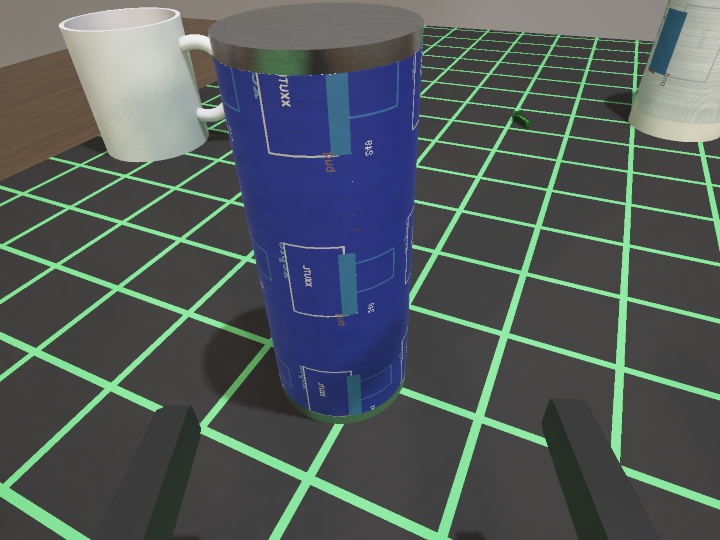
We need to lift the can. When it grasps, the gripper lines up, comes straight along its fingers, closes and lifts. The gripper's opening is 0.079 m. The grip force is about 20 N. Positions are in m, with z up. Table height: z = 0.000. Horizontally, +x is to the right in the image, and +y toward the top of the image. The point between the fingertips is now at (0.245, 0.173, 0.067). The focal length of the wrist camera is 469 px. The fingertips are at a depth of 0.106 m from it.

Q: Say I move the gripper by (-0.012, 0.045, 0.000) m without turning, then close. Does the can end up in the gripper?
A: No
